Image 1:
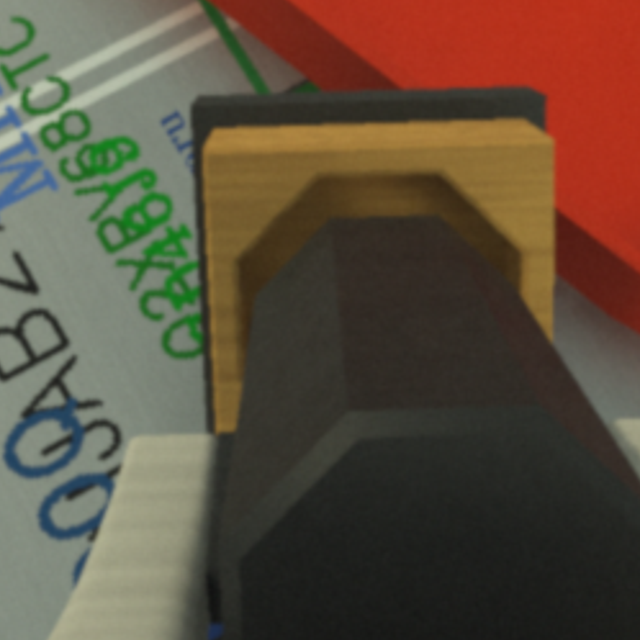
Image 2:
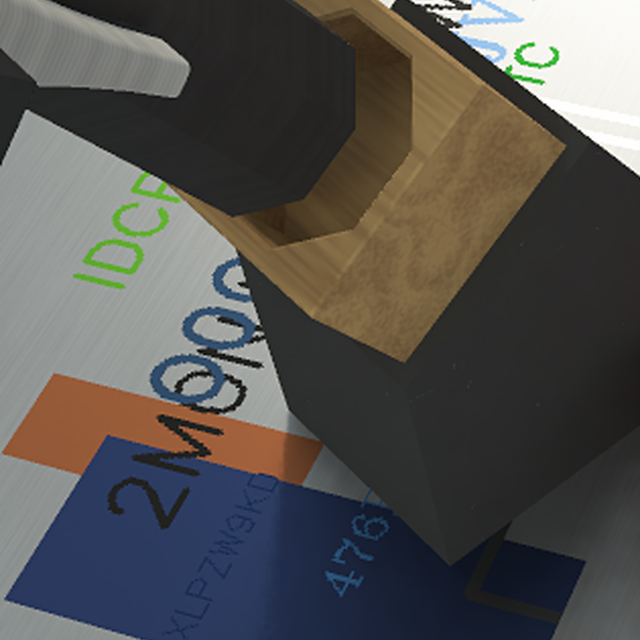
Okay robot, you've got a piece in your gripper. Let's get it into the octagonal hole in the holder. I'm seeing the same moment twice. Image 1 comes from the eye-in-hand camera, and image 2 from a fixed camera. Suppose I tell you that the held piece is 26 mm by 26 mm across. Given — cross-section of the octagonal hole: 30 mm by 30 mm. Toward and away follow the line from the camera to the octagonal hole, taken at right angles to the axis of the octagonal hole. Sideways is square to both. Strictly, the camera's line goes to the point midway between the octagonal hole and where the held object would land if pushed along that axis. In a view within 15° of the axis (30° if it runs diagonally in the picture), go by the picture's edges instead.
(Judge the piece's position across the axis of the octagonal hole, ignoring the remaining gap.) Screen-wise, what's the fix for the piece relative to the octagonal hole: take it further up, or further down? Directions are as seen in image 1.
Take it further up on the screen.

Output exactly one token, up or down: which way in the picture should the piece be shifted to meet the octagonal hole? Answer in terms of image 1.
up
